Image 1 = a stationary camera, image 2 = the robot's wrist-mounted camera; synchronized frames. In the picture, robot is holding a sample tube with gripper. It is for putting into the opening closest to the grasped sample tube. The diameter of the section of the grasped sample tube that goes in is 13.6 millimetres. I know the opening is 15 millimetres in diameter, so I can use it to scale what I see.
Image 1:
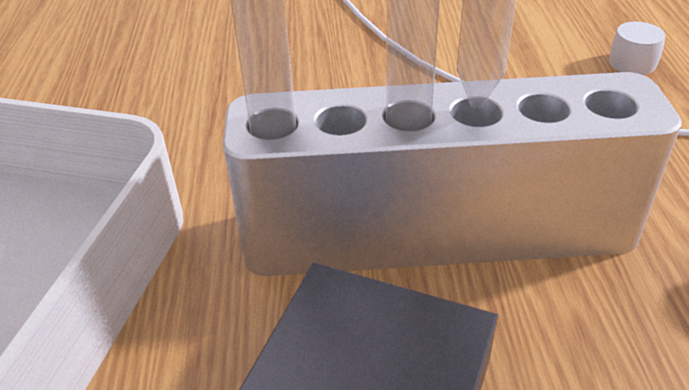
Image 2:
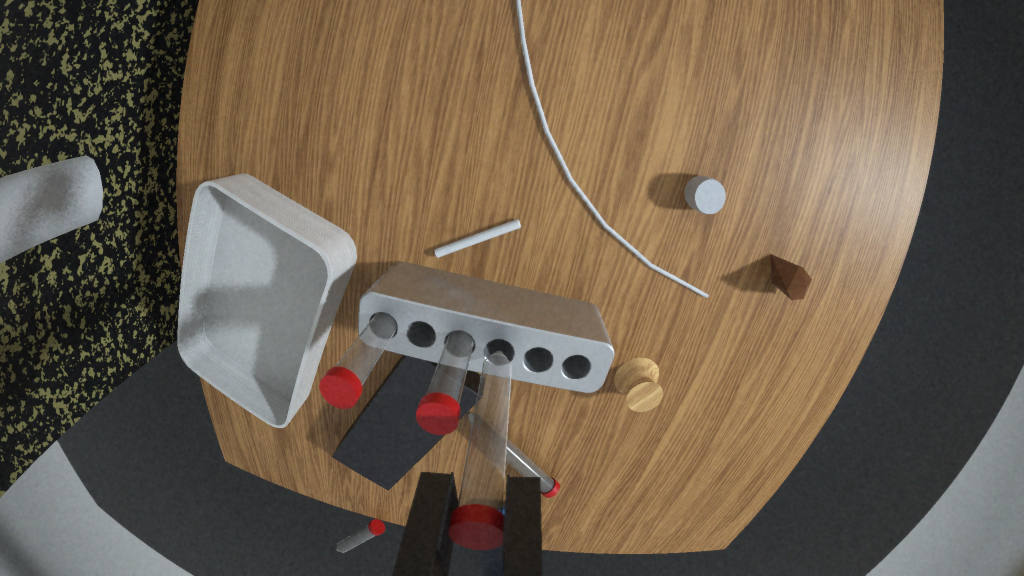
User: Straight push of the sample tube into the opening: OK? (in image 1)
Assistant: Yes. It's lined up and straight, so push it straight in.
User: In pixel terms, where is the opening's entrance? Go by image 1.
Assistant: (476, 111)
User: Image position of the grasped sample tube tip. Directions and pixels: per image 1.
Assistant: (476, 105)
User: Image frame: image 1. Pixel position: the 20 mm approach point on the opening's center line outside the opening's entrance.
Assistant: (483, 51)
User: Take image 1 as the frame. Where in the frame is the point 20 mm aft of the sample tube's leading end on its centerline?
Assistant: (483, 44)
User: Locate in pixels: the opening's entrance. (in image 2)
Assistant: (499, 352)
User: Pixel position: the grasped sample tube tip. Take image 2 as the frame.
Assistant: (498, 353)
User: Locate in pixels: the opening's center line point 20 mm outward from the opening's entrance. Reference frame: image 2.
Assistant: (496, 375)
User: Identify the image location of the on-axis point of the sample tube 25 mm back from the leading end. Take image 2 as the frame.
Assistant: (495, 383)
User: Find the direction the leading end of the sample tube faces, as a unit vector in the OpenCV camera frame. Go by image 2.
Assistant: [0.03, -0.35, 0.94]
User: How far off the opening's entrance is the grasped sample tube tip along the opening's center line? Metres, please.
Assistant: 0.0018 m
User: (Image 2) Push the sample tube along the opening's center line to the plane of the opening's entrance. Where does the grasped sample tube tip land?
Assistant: (499, 351)
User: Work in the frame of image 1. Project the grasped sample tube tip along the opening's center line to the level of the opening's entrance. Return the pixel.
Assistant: (475, 110)
